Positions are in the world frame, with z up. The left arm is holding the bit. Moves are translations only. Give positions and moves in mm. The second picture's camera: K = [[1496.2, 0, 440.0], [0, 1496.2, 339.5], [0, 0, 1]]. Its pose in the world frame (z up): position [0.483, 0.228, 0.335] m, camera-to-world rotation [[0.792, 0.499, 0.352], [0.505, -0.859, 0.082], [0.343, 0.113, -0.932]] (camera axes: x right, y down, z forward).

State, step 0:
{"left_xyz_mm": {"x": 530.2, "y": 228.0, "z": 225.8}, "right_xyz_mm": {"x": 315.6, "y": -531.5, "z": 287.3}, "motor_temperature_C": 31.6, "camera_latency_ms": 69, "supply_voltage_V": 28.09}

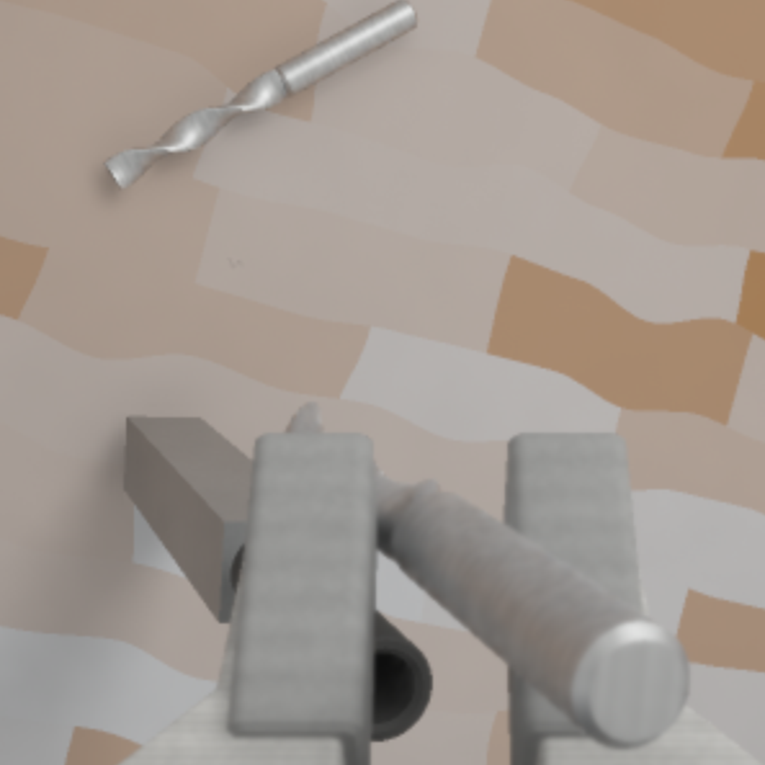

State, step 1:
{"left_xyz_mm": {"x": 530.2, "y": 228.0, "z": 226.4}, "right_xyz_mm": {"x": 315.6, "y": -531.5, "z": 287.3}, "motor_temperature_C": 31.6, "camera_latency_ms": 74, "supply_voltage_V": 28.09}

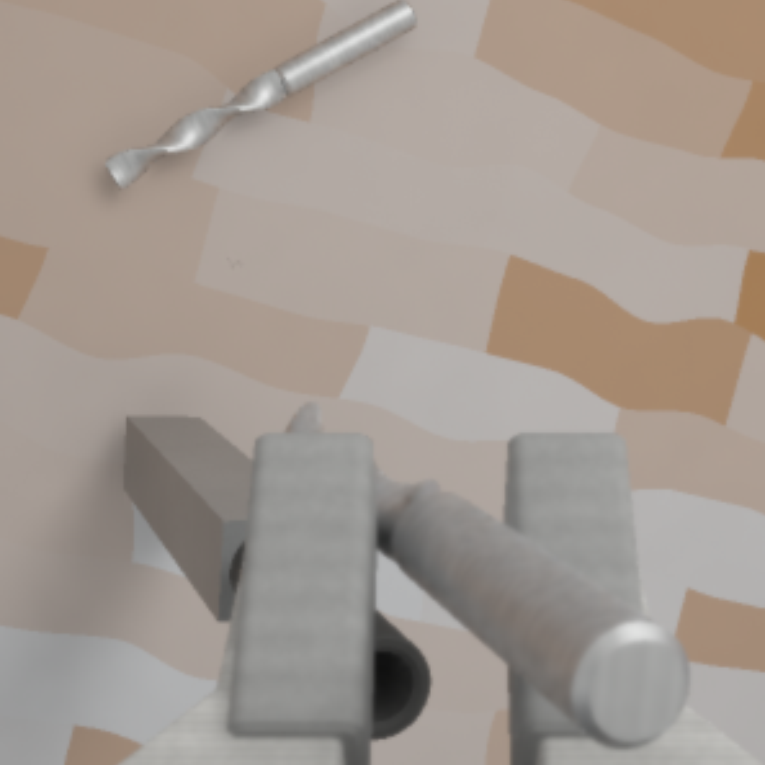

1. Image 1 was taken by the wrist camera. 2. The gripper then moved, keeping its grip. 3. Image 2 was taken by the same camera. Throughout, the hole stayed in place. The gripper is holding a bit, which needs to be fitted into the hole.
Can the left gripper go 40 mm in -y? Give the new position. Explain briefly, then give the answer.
Now at {"x": 530.2, "y": 228.0, "z": 226.4}
Move by {"x": 0.0, "y": -40.0, "z": 0.0}
x: 530.2 + 0.0 = 530.2
y: 228.0 - 40.0 = 188.0
z: 226.4 + 0.0 = 226.4
Answer: {"x": 530.2, "y": 188.0, "z": 226.4}

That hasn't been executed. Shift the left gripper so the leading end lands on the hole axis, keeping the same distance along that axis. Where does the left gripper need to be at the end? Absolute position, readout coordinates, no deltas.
{"x": 562.1, "y": 206.0, "z": 226.4}
